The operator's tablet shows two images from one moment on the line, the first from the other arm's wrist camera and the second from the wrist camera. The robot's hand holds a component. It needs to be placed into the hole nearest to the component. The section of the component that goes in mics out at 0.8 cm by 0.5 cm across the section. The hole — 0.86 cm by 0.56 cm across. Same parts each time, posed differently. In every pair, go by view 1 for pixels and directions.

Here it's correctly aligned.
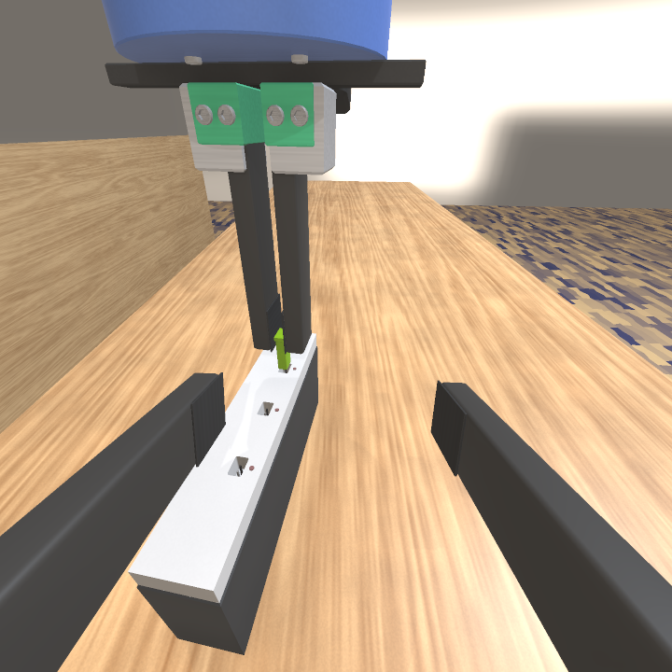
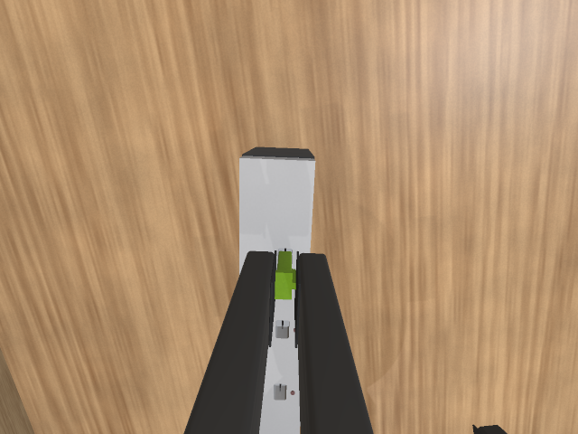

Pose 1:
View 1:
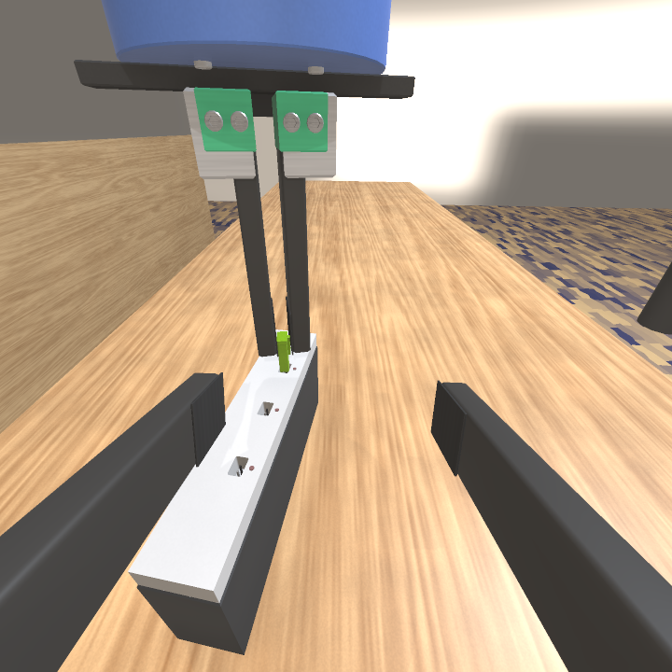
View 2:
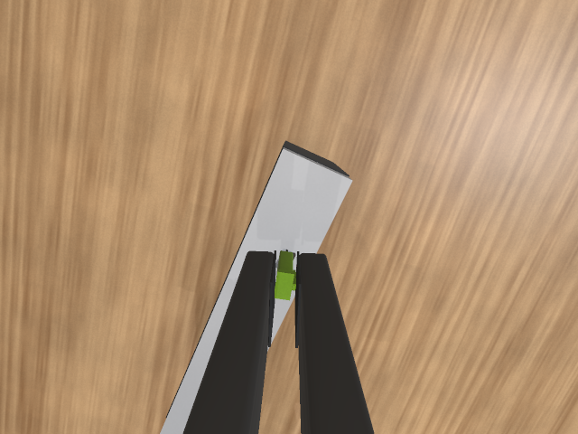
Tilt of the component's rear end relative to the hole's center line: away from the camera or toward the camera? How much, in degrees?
0°

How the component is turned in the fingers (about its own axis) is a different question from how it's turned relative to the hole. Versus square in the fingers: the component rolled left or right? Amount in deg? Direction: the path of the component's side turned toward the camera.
7° left

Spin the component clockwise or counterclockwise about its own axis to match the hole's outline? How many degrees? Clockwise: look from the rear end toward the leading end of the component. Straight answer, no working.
15° clockwise

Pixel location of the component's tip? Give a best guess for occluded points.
(284, 367)

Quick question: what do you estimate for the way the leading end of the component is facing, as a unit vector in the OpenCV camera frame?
[-0.01, 0.83, 0.55]

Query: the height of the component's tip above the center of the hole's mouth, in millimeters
0

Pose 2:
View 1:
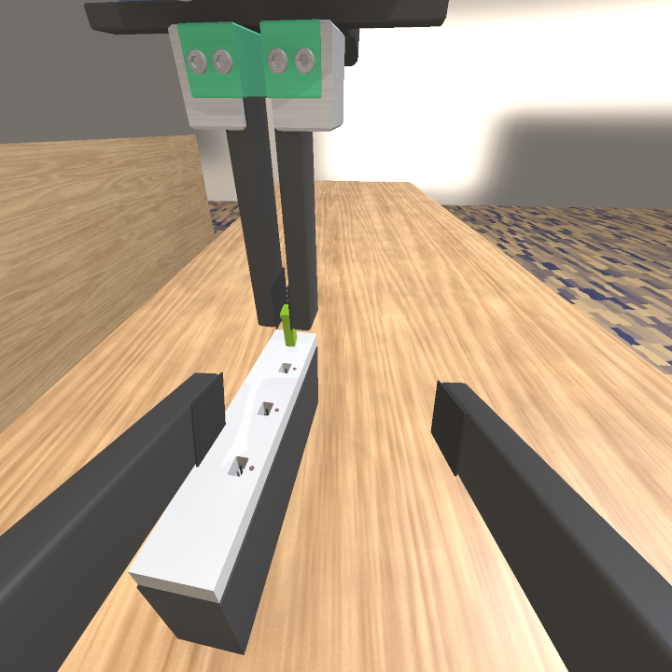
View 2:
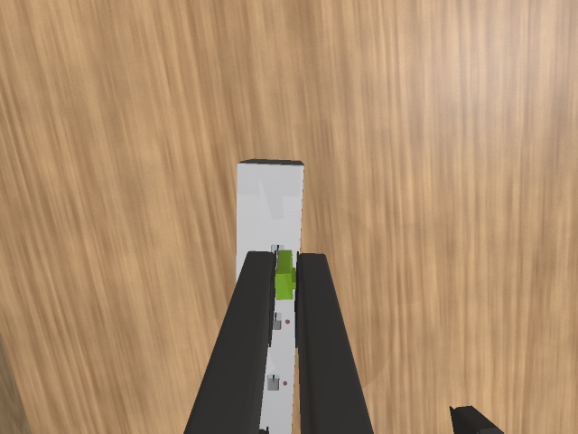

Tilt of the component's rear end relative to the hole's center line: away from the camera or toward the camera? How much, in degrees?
5° toward

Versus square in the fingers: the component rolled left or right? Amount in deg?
6° right

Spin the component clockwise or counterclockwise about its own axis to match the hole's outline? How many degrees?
6° clockwise

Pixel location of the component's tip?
(291, 342)

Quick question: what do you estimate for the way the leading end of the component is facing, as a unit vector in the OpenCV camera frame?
[0.03, 0.77, 0.64]

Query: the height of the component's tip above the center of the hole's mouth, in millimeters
16

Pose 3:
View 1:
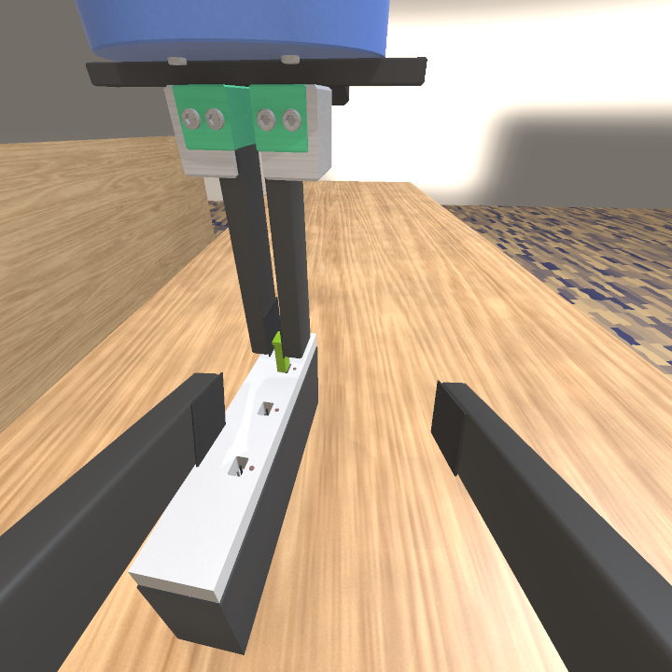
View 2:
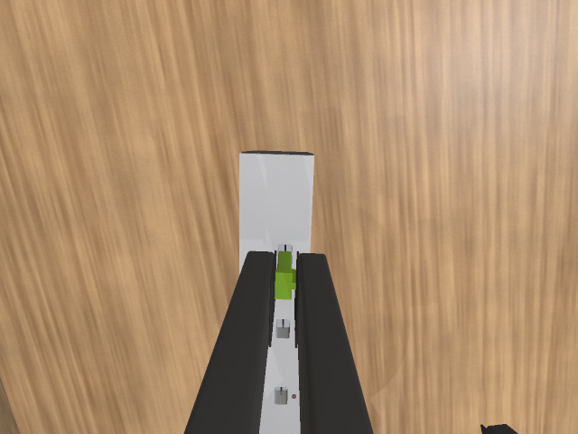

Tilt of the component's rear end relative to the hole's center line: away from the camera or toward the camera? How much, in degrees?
3° toward

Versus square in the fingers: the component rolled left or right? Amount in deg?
0°

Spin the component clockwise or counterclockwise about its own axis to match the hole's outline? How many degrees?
0°

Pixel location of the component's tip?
(283, 367)

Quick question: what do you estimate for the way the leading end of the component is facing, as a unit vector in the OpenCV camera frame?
[0.00, 0.80, 0.60]

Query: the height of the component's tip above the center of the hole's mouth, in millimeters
2

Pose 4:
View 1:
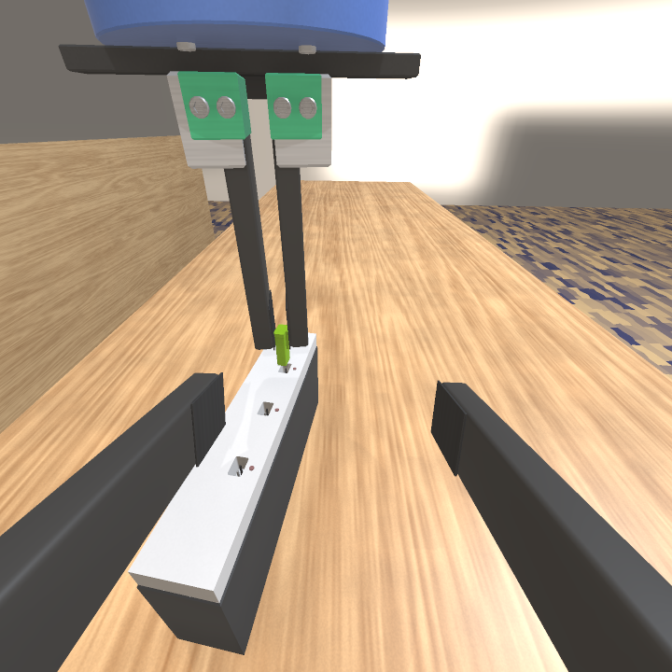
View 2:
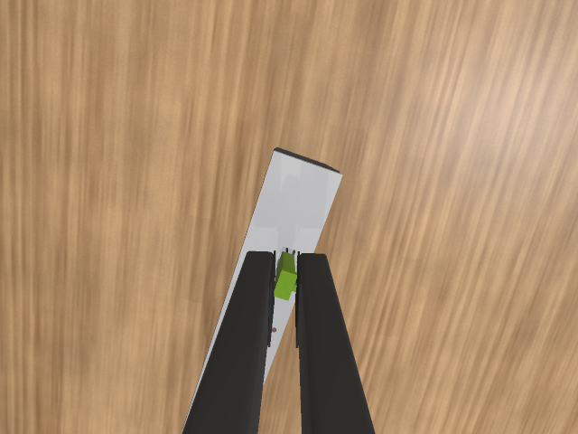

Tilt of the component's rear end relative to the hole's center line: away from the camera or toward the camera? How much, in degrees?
0°

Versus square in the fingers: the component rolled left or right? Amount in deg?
17° left

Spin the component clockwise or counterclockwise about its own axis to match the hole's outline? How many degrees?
0°

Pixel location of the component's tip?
(283, 361)

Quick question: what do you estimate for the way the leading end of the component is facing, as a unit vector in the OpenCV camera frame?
[-0.02, 0.83, 0.56]

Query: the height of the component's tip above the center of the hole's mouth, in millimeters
4

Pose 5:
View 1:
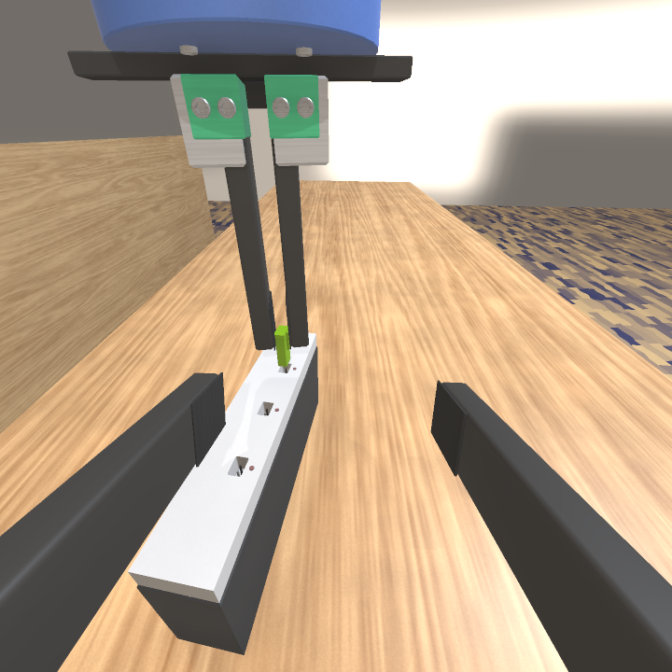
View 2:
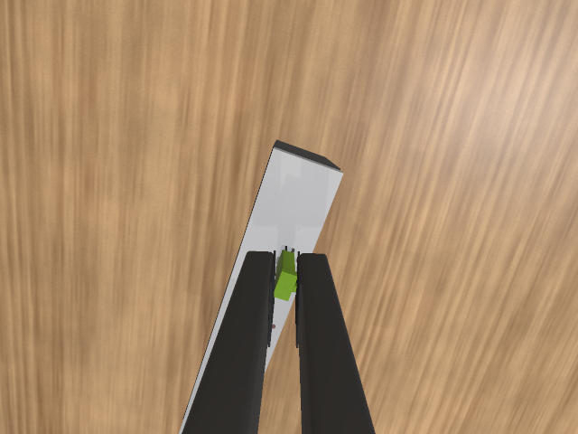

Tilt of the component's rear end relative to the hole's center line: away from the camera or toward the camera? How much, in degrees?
0°

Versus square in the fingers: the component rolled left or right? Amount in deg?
17° left

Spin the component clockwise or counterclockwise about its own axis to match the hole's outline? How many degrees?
0°

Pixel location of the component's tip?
(284, 362)

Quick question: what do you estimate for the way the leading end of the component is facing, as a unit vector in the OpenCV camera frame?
[-0.01, 0.83, 0.56]

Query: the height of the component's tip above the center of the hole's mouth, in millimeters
4
